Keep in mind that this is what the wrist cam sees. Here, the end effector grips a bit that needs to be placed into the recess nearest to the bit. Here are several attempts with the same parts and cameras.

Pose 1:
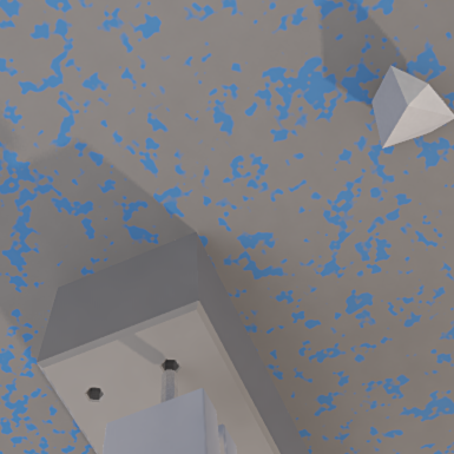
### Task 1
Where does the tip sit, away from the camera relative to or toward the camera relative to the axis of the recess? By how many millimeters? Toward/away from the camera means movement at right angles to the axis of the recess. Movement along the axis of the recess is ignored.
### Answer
0.0 mm

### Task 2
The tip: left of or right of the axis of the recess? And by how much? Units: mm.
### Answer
0.0 mm
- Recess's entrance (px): (170,367)

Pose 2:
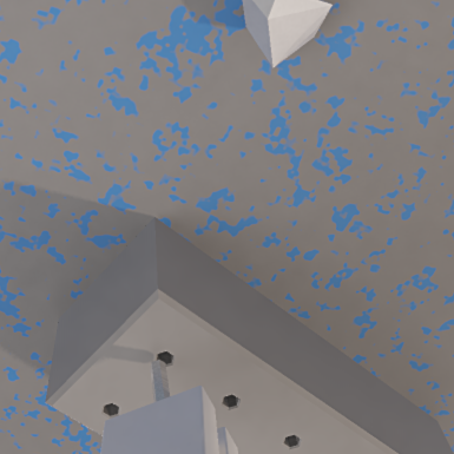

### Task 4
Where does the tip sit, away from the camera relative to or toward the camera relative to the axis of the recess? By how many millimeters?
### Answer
Toward, 0.2 mm

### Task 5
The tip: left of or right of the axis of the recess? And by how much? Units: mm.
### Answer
Left, 1.5 mm
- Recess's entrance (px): (164,359)

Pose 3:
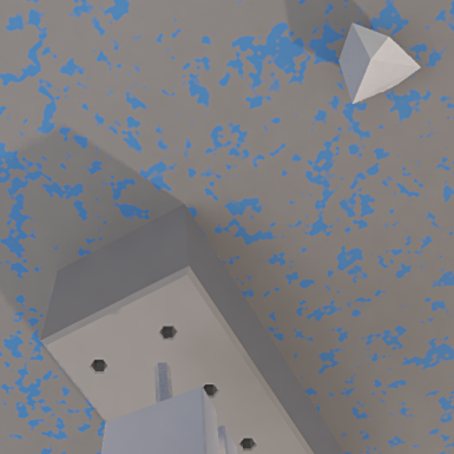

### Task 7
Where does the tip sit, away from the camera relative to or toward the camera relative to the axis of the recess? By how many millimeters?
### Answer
Away, 0.8 mm

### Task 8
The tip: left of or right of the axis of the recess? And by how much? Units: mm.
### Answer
Left, 1.3 mm
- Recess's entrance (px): (168,332)

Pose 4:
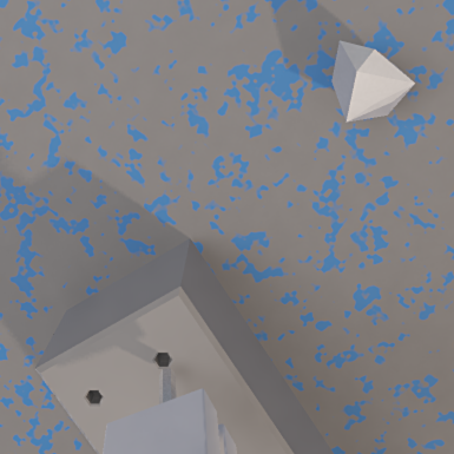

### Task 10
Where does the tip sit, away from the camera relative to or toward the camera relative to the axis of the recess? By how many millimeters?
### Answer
Away, 1.0 mm

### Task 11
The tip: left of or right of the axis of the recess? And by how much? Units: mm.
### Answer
Right, 1.4 mm
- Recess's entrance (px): (163,360)

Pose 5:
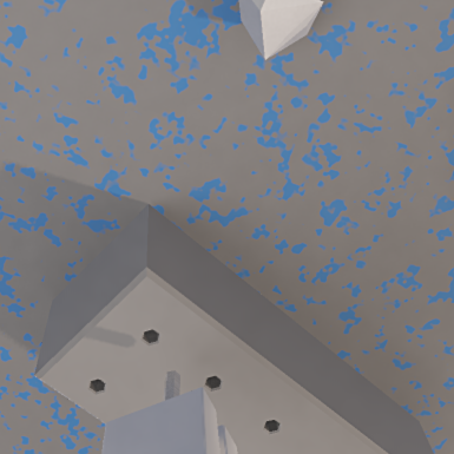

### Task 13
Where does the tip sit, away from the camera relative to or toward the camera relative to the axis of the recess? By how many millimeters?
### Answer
Away, 3.8 mm

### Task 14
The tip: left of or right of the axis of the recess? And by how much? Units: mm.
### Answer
Right, 4.5 mm
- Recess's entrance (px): (150,337)
